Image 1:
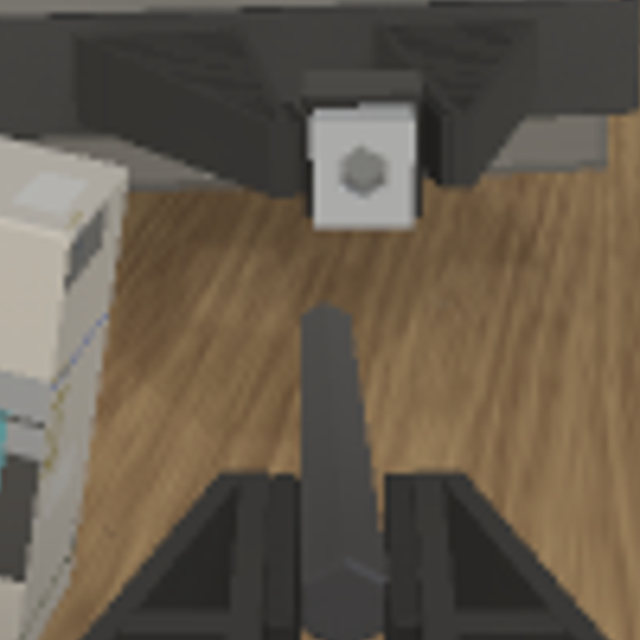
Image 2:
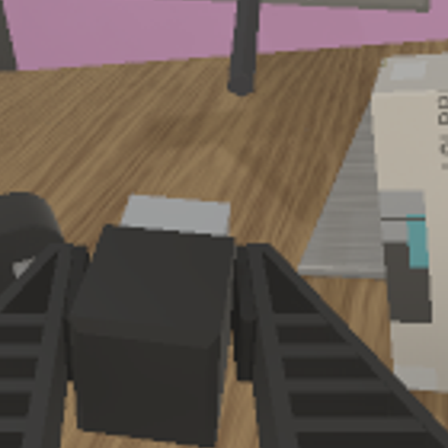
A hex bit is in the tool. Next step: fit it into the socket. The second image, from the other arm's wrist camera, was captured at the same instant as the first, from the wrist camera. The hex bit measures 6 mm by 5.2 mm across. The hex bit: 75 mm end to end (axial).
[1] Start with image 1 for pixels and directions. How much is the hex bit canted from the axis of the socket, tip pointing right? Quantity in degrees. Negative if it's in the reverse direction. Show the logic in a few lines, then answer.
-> Tip at [325, 329]
50 mm back along its center line: [335, 477]
If it were straight, that would be at [313, 564]
The difference has a component of 21.0 px right
At about 13.73 px/mm, that's 21.0 / 13.73 = 1.5 mm
Its rear end leans asin(1.5 / 50) = 2° that way, so its tip points left
So: -2
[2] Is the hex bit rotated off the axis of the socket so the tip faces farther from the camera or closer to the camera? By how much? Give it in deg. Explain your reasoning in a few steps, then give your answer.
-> Tip at [325, 329]
50 mm back along its center line: [335, 477]
If it were straight, that would be at [313, 564]
The difference has a component of 84.3 px closer to the camera
At about 12.51 px/mm, that's 84.3 / 12.51 = 6.7 mm
Its rear end leans asin(6.7 / 50) = 8° that way, so its tip points farther from the camera
So: farther, 8°
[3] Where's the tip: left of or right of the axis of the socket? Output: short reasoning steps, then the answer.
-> Tip at [325, 329], socket at [363, 174]
Gap along the axis ≈ 55.2 mm
Pushed straight in, it lands at [332, 186]
Its miss has a component of 30.8 px left
Scale that way ≈ 7.48 px/mm
Offset = 30.8 / 7.48 = 4.1 mm
So: left
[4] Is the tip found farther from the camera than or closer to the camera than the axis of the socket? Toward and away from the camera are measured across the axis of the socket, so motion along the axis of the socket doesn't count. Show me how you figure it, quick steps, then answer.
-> Image 1: tip at [325, 329], socket at [363, 174]
Image 2: tip at [240, 85], socket at [179, 242]
Let g be the gap along the axis, d the offset away from image 1's camera, and s the offset to the right in image 1
s ≈ -4.1 mm
In image 1 it looks 15.7 mm out along the axis: 0.26 g + 0.97 d + 0.03 s = 15.7
In image 2 it looks 32.8 mm out along the axis: 0.61 g - 0.78 d - 0.16 s = 32.8
Solving: g = 54.8 mm, d = 1.6 mm
So: farther
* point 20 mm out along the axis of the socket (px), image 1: [364, 216]
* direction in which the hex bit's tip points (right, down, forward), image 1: [-0.01, -0.13, 0.99]
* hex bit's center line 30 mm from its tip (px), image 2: [248, 12]
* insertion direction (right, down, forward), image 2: [-0.17, 0.48, -0.86]
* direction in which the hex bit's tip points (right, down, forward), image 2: [-0.13, 0.59, -0.80]
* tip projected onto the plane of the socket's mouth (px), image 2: [208, 255]
